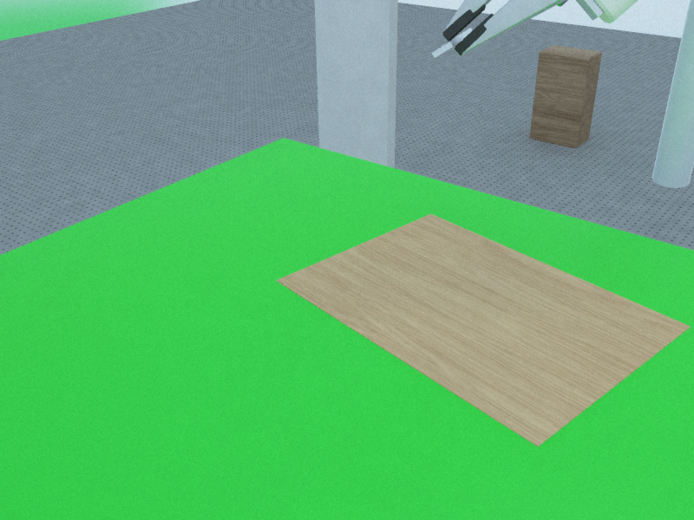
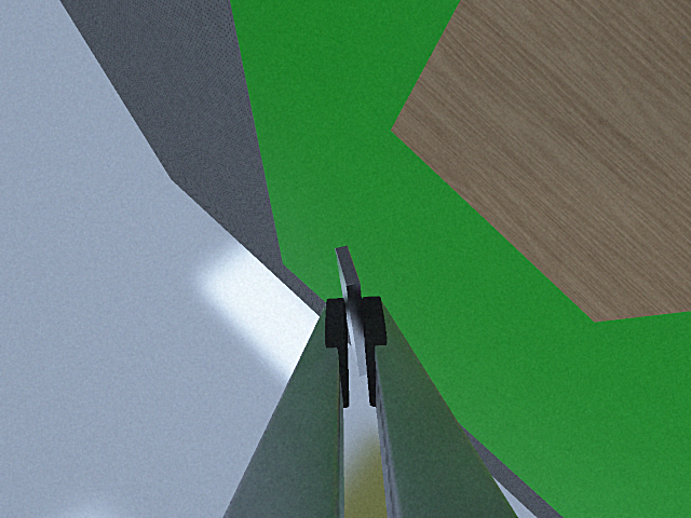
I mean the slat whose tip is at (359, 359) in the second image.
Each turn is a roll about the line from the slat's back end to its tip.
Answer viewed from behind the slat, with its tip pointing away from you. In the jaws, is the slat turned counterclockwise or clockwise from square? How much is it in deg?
Counterclockwise, 12°
